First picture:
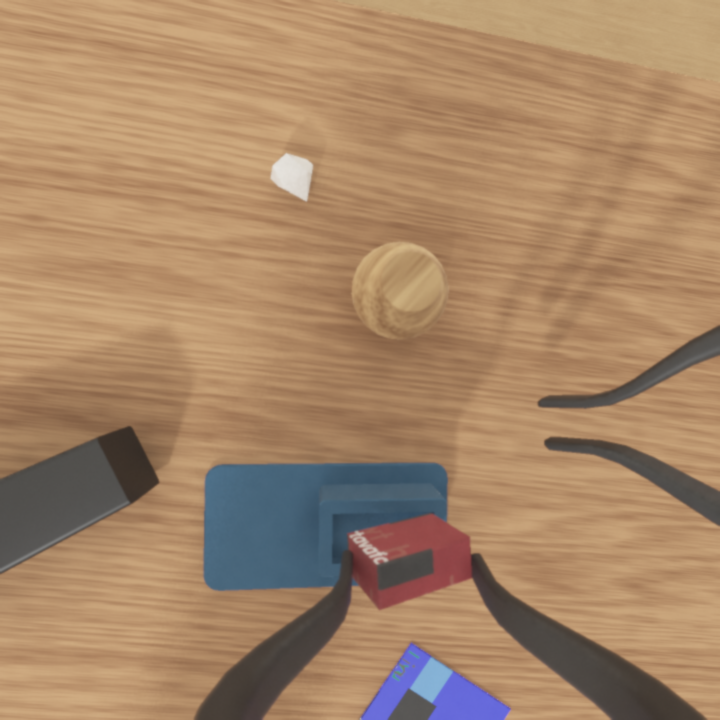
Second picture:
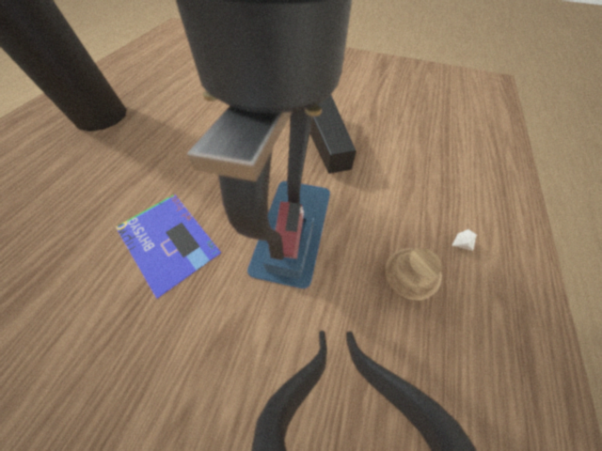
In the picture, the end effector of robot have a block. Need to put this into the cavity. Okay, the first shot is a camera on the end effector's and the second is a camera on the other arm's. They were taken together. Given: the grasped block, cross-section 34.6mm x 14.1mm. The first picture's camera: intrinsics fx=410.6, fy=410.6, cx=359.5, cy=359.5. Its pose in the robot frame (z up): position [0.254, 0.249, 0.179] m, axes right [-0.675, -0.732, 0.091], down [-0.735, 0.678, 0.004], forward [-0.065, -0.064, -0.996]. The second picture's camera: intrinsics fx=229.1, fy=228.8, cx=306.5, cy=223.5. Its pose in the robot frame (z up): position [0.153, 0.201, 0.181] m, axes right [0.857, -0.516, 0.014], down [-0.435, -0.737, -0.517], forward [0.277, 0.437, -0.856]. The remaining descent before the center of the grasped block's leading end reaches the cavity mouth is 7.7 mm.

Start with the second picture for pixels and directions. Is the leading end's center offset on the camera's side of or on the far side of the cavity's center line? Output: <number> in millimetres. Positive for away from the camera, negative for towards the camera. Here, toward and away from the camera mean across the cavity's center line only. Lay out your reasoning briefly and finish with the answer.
The second picture: leading end at (291, 234), cavity at (289, 237)
The first picture: leading end at (390, 540), cavity at (383, 537)
Let g be the gap along the axis, d the offset away from the second picture's camera, and s the offset to the right in the second picture
s ≈ 1.5 mm
In the second picture it looks 1.9 mm out along the axis: 0.47 g + 0.88 d - 0.01 s = 1.9
In the first picture it looks 2.0 mm across the axis (right is positive): -1.0 d = 2.0
Solving: g = 7.8 mm, d = -2.0 mm
Final answer: -2.0
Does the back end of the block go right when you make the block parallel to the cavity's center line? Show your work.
Leading end at (291, 234)
20 mm back along its center line: (287, 229)
If it were straight, that would be at (289, 220)
The difference has a component of 3.1 px left
At about 1.51 px/mm, that's 3.1 / 1.51 = 2.1 mm
Its back end leans asin(2.1 / 20) = 6° that way, so its leading end points right
Final answer: yes
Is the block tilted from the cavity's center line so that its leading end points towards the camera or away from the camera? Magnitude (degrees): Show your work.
Leading end at (291, 234)
20 mm back along its center line: (287, 229)
If it were straight, that would be at (289, 220)
The difference has a component of 7.9 px towards the camera
At about 1.28 px/mm, that's 7.9 / 1.28 = 6.2 mm
Its back end leans asin(6.2 / 20) = 18° that way, so its leading end points away from the camera
Final answer: away, 18°
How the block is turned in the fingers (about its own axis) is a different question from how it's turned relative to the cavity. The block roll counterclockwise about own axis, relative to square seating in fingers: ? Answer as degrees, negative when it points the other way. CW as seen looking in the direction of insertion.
4
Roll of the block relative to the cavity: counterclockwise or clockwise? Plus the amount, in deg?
counterclockwise, 4°
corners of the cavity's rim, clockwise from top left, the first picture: (332, 513), (434, 511), (433, 560), (331, 563)
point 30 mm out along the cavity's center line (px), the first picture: (398, 579)
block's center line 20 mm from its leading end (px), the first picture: (420, 566)
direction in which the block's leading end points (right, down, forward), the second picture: [0.05, 0.22, 0.97]
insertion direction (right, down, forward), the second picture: [-0.01, 0.52, 0.86]
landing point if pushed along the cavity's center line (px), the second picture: (291, 239)
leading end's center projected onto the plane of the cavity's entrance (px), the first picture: (387, 532)
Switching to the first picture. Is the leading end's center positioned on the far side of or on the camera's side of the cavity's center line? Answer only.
camera's side
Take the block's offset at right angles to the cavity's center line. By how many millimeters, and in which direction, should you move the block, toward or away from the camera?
1.5 mm away from the camera
